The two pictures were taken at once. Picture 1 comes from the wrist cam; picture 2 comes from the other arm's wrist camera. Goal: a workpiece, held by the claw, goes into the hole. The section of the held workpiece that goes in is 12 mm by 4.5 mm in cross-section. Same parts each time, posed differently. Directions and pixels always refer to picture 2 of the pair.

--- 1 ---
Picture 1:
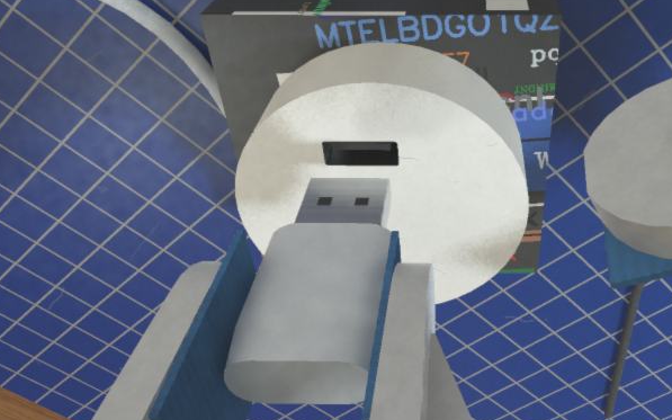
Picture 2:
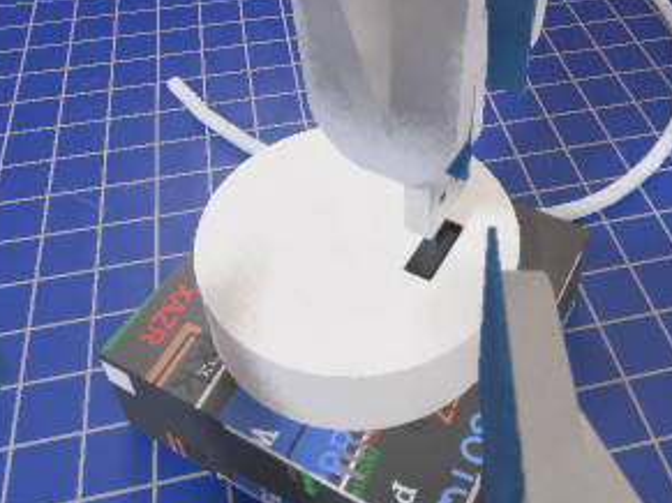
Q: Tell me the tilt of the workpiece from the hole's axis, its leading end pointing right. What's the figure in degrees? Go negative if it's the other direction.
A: 0

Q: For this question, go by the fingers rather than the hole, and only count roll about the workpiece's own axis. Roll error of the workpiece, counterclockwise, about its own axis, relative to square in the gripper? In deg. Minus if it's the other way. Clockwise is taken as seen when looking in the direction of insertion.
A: 0

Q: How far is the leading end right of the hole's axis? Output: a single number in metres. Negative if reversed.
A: 0.0000

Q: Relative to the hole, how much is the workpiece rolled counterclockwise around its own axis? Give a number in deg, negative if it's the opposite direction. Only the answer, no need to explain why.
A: 0

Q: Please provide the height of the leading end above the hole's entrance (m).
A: 0.0092 m

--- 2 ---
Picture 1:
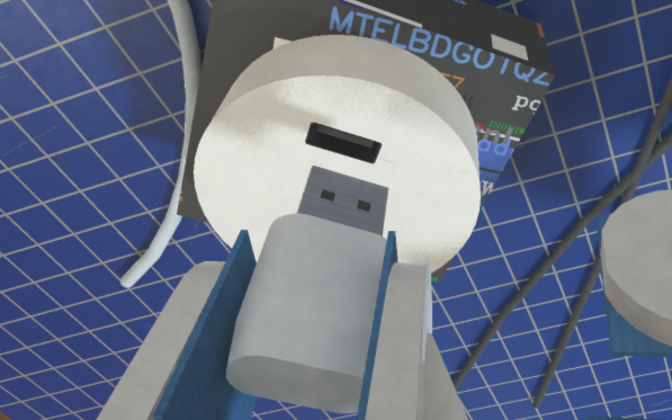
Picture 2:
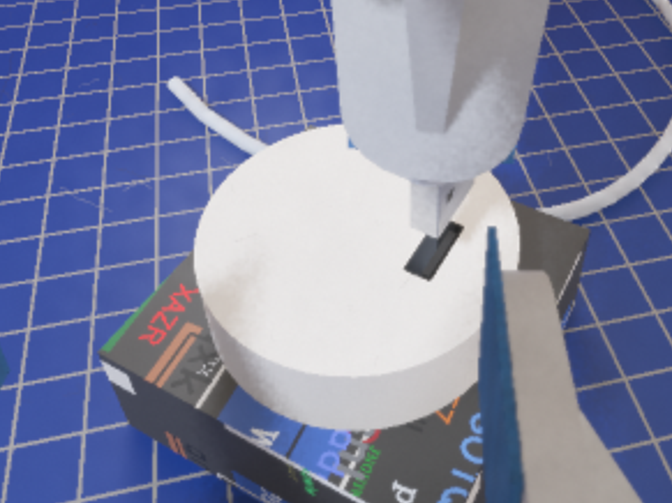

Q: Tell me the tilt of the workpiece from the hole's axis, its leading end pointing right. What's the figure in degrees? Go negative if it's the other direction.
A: 0

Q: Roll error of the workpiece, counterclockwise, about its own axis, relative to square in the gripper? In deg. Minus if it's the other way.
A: -23

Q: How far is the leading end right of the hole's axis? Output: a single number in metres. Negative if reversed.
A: 0.0010

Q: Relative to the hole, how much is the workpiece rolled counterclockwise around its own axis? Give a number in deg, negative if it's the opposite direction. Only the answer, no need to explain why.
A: -1

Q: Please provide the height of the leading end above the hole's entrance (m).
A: 0.0127 m
